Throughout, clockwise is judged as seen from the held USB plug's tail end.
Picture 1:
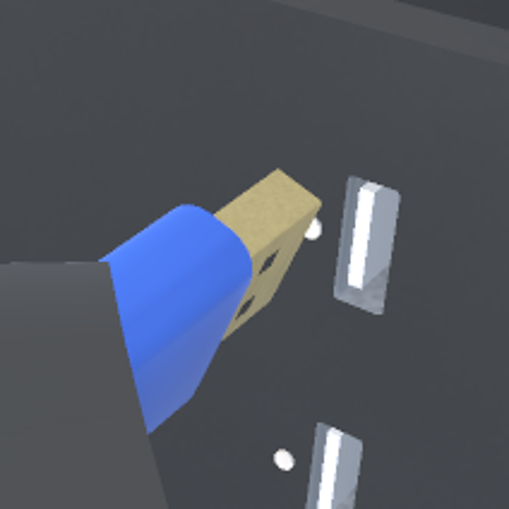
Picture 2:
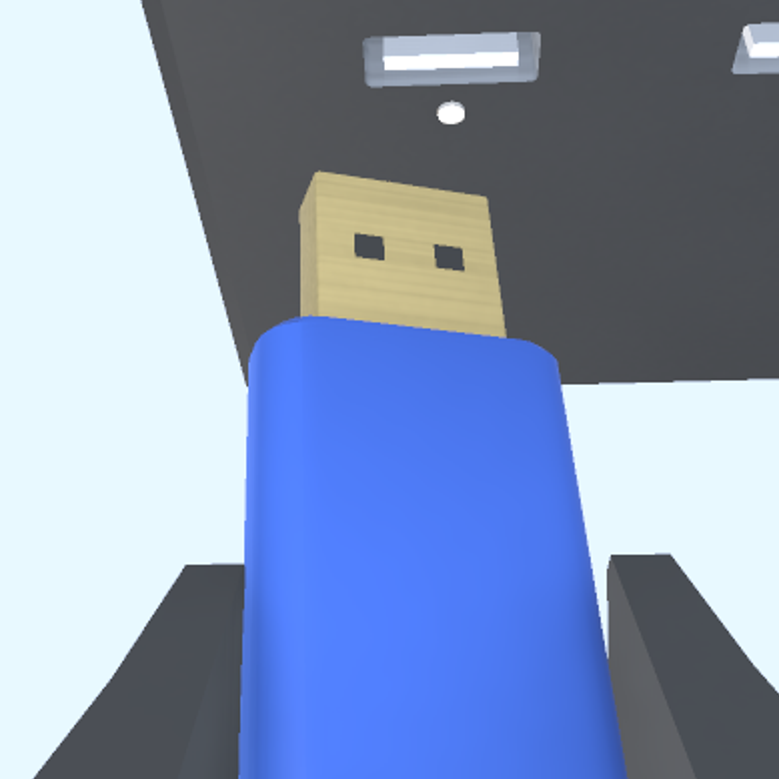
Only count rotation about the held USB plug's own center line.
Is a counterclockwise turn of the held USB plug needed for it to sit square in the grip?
yes
